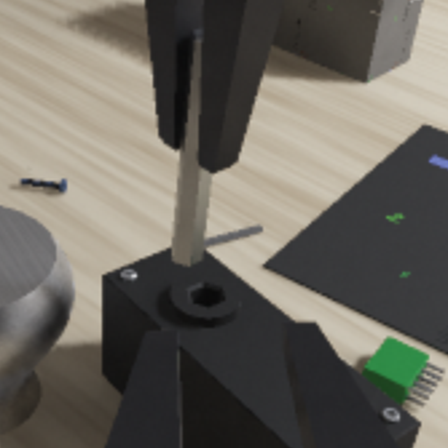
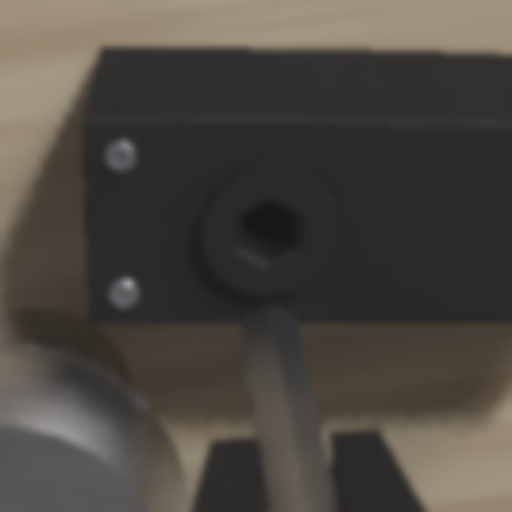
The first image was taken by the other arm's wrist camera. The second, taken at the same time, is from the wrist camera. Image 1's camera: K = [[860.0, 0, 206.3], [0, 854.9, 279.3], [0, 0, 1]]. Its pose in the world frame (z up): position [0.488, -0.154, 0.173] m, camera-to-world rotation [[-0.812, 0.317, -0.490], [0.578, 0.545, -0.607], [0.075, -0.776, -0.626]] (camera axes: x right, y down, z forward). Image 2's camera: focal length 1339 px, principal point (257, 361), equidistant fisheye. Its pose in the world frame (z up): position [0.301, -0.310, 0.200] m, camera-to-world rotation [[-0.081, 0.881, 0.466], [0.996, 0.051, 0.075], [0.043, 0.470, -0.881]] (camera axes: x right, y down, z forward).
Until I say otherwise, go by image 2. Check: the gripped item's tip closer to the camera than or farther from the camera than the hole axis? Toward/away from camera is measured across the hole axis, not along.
Farther
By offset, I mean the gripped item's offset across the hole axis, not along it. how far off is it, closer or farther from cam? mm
farther, 7.4 mm
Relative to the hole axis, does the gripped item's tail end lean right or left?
Right
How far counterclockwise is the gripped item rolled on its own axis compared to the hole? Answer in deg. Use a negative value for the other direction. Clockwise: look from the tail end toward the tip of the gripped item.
4
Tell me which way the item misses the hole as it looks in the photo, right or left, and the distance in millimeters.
Left, 1.6 millimeters
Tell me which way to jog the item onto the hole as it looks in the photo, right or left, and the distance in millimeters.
Right, 1.6 millimeters
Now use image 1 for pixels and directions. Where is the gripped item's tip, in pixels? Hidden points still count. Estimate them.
(186, 257)
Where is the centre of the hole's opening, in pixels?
(206, 294)
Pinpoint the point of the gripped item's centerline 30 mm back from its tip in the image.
(196, 159)
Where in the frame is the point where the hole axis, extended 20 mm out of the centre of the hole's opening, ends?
(211, 235)
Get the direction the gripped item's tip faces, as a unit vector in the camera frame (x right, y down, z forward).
[-0.10, 0.76, 0.64]
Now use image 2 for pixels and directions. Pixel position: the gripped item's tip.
(269, 329)
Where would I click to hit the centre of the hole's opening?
(269, 234)
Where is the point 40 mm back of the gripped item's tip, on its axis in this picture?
(298, 492)
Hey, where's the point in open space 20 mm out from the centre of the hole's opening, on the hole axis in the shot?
(276, 293)
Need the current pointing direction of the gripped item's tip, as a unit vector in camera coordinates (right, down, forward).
[-0.07, -0.47, 0.88]
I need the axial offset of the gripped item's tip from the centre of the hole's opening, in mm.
15.6 mm
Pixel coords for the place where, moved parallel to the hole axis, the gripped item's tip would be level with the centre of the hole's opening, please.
(263, 282)
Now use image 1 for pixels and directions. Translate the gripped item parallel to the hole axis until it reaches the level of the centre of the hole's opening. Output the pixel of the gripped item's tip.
(182, 303)
